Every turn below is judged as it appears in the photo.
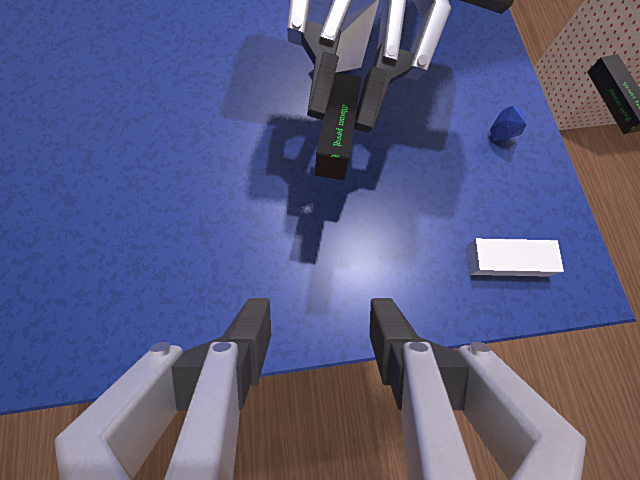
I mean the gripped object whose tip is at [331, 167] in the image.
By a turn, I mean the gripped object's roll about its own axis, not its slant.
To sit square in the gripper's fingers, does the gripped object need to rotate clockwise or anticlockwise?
Clockwise
